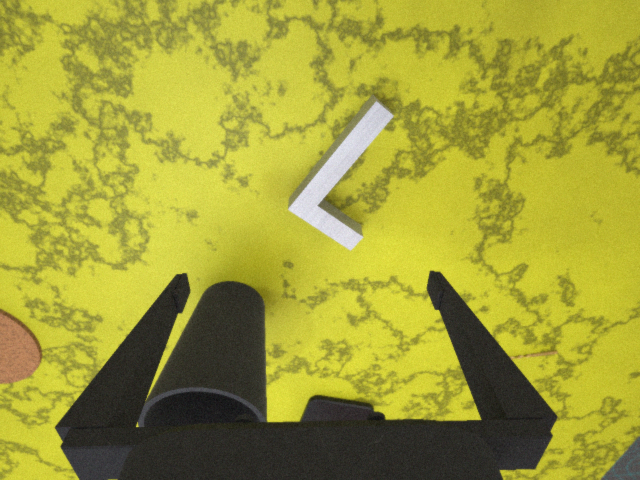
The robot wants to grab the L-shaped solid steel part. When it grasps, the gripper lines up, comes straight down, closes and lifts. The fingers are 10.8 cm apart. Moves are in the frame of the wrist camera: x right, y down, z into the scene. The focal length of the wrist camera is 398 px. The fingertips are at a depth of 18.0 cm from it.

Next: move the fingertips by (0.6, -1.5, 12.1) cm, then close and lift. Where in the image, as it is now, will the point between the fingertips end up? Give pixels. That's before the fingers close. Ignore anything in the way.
(321, 244)

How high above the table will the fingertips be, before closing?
1.1 cm

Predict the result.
A finger catches its edge, and pushes it aside.

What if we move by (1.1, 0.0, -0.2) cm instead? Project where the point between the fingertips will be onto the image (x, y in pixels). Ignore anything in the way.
(333, 281)

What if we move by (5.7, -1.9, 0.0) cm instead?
(435, 238)

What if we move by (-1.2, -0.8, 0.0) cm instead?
(283, 262)

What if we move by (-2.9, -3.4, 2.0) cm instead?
(253, 209)
